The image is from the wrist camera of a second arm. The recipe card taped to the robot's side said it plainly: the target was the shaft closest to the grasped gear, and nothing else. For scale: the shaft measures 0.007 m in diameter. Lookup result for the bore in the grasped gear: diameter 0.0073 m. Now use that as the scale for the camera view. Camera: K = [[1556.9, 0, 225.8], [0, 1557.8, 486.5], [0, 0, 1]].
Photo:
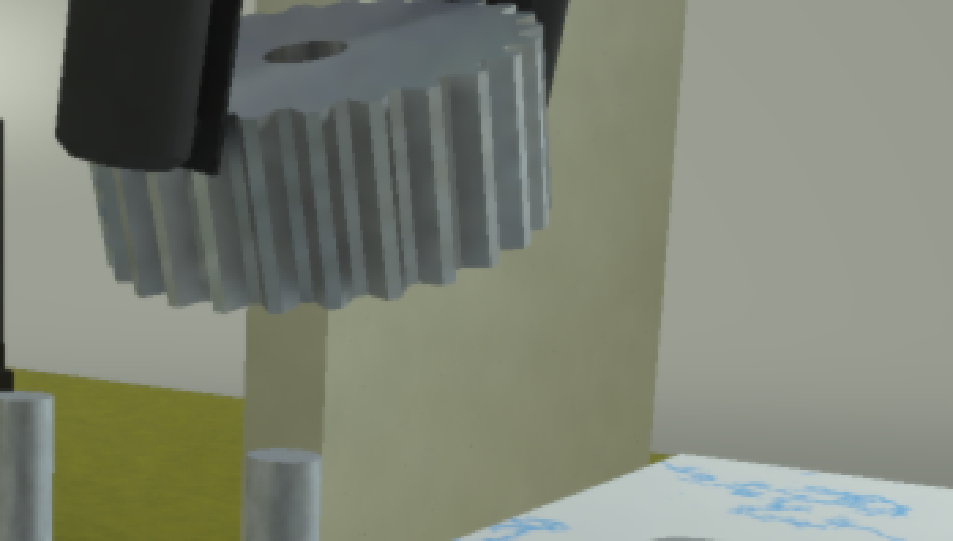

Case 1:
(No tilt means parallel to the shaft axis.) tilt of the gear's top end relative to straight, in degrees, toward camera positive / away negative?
+16.7°
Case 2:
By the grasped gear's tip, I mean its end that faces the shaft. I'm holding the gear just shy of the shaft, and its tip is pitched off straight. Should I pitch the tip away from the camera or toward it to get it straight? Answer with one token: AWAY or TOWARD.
TOWARD
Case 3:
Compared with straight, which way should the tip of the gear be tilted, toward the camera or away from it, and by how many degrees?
Toward the camera, 16.7°
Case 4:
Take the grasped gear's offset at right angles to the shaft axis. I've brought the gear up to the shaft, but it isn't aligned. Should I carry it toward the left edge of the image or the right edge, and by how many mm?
The left edge, 3.0 mm
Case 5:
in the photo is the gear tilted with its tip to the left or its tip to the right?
right
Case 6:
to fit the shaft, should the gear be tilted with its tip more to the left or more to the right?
left
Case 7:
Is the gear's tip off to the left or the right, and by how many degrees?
The right, 8.7°
